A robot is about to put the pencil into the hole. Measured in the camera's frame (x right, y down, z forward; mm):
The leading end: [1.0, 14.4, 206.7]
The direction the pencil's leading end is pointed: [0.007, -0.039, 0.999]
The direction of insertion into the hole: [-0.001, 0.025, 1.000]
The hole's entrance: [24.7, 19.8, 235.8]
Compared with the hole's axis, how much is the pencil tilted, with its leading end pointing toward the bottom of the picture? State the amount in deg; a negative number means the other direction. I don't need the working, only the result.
-3.6
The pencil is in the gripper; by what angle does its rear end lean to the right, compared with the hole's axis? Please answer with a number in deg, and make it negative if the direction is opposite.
-0.5
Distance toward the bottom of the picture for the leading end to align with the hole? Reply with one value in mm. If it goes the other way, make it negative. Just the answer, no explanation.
+4.7
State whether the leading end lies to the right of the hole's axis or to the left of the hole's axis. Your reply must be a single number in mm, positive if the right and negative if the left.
-23.7
